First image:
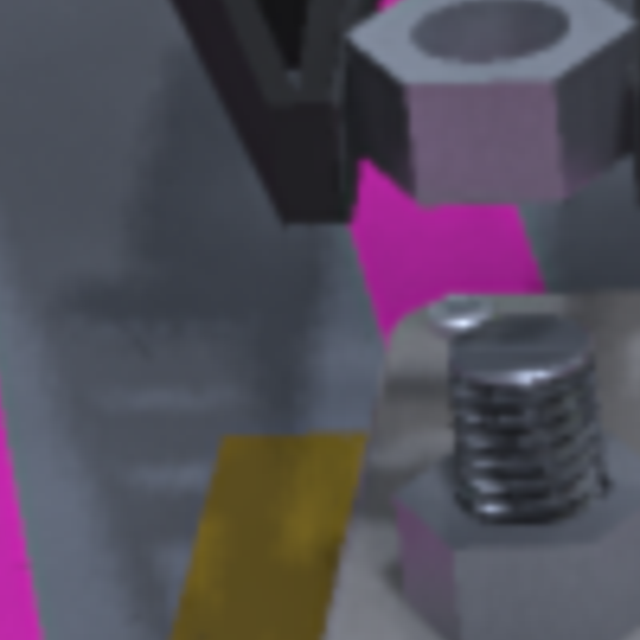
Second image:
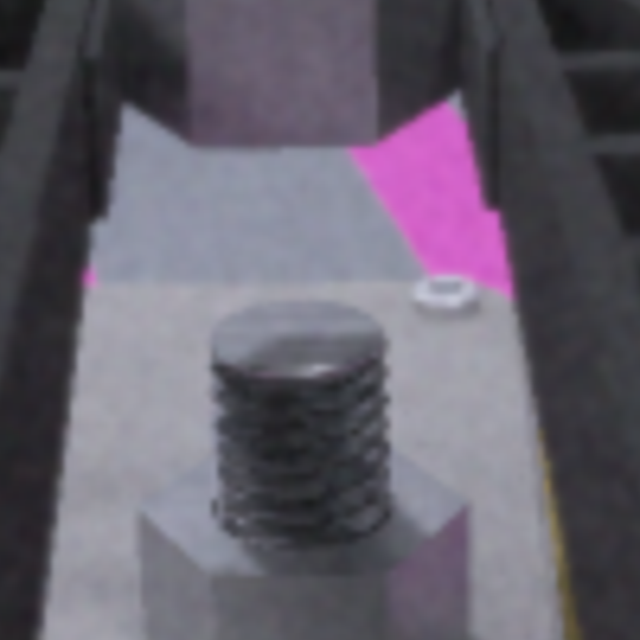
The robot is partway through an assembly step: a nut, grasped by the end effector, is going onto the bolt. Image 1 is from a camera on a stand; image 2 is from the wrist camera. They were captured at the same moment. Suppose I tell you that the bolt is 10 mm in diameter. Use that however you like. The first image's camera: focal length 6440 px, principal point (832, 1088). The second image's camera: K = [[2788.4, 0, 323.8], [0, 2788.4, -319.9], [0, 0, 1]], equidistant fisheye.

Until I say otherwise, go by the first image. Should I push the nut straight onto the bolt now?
Yes. It's lined up and straight, so push it straight on.
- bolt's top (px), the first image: (519, 343)
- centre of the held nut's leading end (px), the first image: (501, 152)
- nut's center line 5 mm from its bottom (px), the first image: (495, 80)
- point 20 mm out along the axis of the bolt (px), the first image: (493, 59)
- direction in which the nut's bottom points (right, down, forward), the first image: [0.06, 0.84, 0.54]
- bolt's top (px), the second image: (296, 332)
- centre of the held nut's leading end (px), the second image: (289, 97)
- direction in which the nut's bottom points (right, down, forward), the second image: [0.03, 0.98, 0.19]
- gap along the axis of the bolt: 14 mm
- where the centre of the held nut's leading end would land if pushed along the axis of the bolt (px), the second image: (296, 332)
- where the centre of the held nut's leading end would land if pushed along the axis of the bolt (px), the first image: (519, 343)
